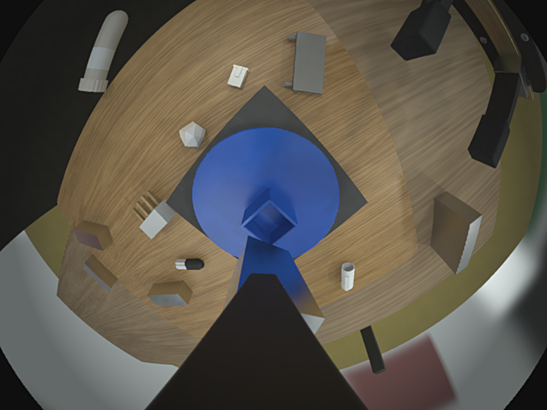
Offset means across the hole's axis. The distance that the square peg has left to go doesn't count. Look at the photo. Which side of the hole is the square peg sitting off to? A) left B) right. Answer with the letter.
A
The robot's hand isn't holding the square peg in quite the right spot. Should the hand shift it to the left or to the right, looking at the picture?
It should shift it to the right.
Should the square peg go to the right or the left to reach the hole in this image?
The right
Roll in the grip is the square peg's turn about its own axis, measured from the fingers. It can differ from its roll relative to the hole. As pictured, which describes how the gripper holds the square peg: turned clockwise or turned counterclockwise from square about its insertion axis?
It's held turned clockwise from square.
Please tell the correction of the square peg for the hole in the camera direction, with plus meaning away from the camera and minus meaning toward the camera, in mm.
-4.4 mm
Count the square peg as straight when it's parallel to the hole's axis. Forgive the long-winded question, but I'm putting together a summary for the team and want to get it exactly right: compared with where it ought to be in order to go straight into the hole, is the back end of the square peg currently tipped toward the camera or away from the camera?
Toward
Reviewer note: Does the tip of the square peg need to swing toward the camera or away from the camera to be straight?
The tip needs to swing 22° toward the camera.
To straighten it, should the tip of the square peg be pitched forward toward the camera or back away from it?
The tip should be pitched forward toward the camera.
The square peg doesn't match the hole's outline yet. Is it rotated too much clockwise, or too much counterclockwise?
It's rotated too much counterclockwise.
